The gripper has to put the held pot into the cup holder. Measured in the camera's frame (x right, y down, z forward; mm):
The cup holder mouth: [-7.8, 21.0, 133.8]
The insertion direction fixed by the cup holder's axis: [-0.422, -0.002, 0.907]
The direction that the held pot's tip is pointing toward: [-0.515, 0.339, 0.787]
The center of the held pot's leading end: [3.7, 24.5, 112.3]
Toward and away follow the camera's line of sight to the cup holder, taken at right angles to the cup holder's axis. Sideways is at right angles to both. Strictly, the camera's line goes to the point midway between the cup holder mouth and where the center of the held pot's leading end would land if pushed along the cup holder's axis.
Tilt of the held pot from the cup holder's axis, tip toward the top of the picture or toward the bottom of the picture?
down
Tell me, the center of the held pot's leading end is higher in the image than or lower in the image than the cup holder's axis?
lower
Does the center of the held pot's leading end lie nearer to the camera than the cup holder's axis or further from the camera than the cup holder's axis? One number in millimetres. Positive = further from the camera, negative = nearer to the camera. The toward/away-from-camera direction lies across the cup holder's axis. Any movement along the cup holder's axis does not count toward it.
3
